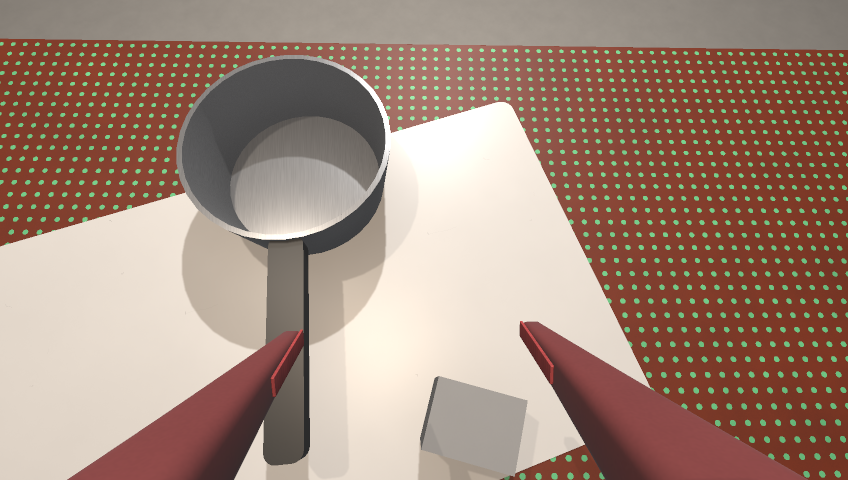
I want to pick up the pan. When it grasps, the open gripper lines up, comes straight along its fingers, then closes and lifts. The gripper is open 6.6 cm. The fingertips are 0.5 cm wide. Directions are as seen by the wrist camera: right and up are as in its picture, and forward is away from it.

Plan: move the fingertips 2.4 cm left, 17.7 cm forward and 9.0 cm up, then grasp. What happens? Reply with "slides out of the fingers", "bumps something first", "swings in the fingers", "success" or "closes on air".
swings in the fingers

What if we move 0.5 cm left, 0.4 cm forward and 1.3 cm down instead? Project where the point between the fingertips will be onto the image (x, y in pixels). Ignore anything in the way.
(395, 370)

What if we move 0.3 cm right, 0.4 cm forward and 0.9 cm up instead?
(422, 301)

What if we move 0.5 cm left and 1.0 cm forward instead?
(399, 326)

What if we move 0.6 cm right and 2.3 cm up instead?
(433, 258)

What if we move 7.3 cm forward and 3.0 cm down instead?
(416, 362)

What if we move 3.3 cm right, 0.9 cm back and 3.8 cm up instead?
(525, 207)

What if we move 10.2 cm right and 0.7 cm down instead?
(747, 356)

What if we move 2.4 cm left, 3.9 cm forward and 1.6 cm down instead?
(355, 352)
